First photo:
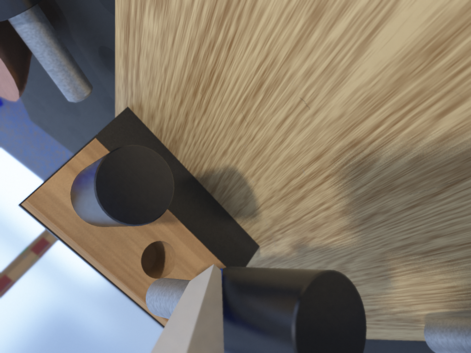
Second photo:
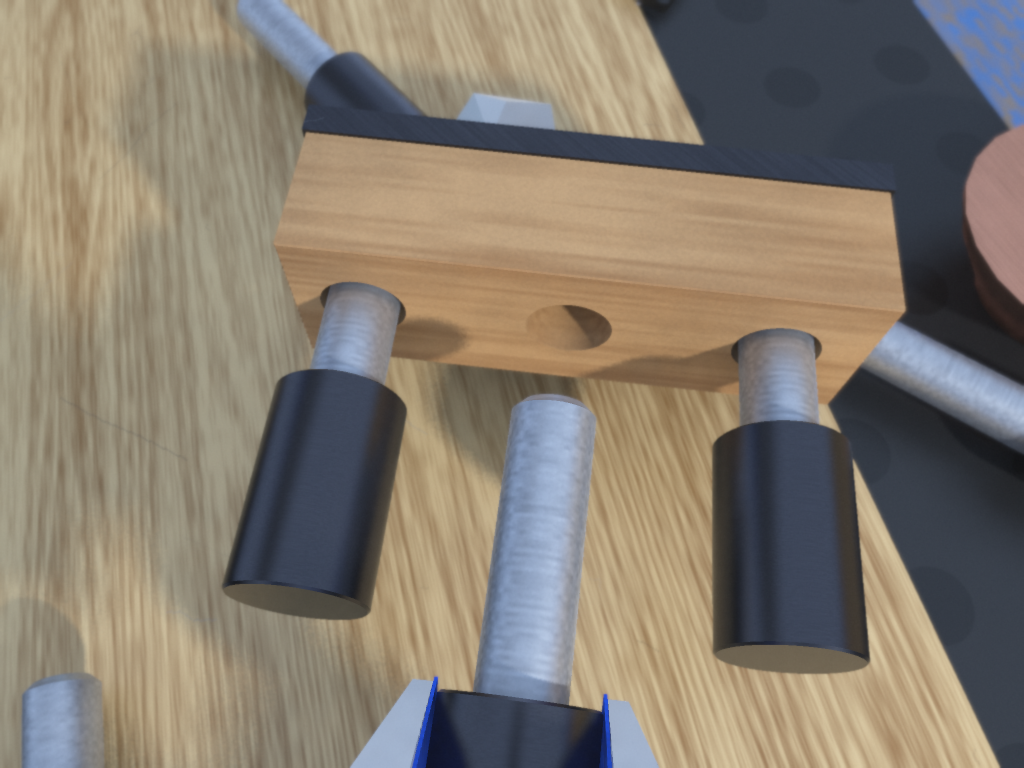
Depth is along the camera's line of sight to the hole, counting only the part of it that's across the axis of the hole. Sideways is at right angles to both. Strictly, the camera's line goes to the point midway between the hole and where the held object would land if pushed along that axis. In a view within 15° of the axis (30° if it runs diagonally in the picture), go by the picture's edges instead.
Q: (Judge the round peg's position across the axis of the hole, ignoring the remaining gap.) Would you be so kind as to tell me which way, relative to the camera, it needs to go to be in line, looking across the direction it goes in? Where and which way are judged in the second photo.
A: Away from the camera
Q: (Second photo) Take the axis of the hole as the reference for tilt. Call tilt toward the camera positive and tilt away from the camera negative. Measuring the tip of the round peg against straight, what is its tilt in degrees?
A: +5°
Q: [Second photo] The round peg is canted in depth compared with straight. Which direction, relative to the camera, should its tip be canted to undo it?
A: Away from the camera
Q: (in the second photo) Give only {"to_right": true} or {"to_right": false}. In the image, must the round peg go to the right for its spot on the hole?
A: {"to_right": true}
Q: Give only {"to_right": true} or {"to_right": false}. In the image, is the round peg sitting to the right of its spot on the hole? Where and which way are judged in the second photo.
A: {"to_right": false}
